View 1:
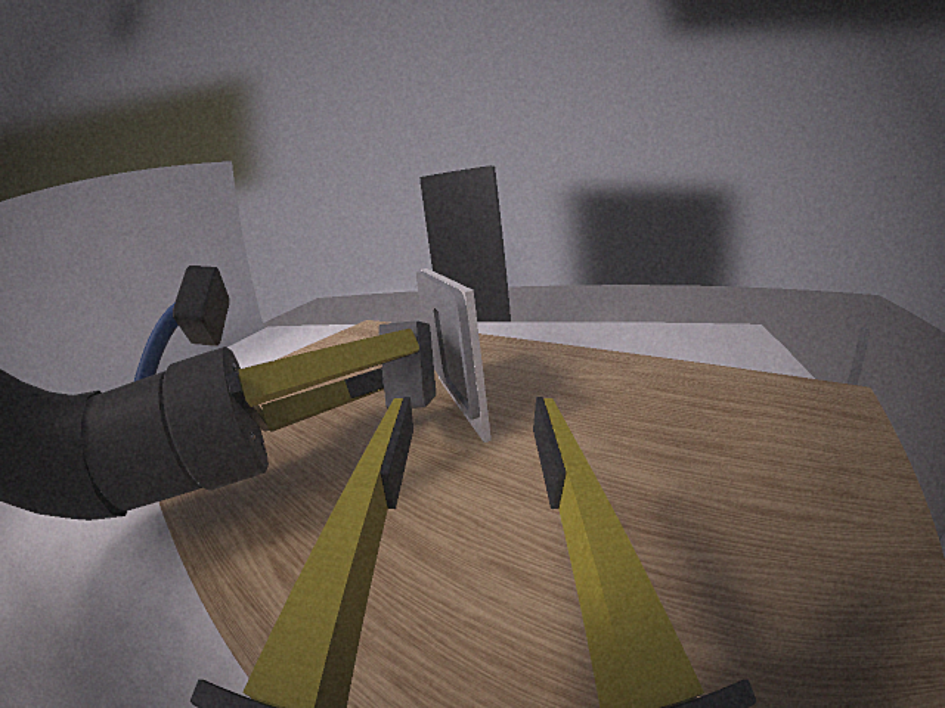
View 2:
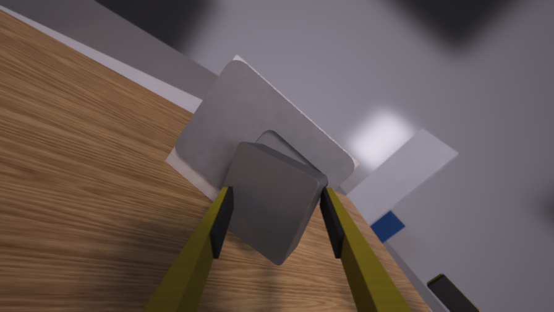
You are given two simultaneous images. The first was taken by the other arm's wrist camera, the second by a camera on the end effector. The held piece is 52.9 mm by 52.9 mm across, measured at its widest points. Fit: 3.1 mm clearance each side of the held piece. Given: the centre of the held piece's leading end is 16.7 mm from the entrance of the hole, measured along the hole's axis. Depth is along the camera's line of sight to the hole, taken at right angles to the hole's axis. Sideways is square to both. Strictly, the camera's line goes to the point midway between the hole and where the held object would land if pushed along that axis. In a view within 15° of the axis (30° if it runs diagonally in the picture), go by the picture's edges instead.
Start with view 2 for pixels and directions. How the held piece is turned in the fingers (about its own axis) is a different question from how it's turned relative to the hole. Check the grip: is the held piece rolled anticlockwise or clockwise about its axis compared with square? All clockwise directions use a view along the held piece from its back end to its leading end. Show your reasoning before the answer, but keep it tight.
Across its leading end, its midline runs from (246, 176) to (312, 214)
Square in the fingers, that would run from (243, 191) to (315, 197)
So it's rolled about 25° clockwise
Final answer: clockwise
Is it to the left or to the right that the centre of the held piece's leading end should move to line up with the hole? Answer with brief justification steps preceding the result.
Leading end at (276, 194), hole at (274, 182)
Gap along the axis ≈ 16.7 mm
Pushed straight in, it lands at (280, 184)
Its miss has a component of 7.0 px to the right
Scale that way ≈ 1.35 px/mm
Offset = 7.0 / 1.35 = 5.2 mm
Final answer: left
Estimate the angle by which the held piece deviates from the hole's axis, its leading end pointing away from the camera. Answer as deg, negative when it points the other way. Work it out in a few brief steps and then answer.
Leading end at (276, 194)
20 mm back along its center line: (262, 199)
If it were straight, that would be at (270, 209)
The difference has a component of 3.9 px nearer to the camera
At about 1.52 px/mm, that's 3.9 / 1.52 = 2.6 mm
Its back end leans asin(2.6 / 20) = 7° that way, so its leading end points further from the camera
Final answer: 7
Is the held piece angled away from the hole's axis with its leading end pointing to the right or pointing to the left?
right
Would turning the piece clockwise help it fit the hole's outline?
Yes.
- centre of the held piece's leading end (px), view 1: (427, 362)
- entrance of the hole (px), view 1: (449, 356)
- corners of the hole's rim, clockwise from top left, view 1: (432, 306), (457, 327), (469, 413), (444, 378)
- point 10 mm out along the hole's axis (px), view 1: (436, 360)
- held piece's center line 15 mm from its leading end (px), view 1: (405, 363)
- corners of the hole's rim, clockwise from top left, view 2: (268, 126), (332, 181), (278, 231), (221, 183)
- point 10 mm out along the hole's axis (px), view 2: (271, 187)
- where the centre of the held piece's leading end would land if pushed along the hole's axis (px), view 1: (451, 356)
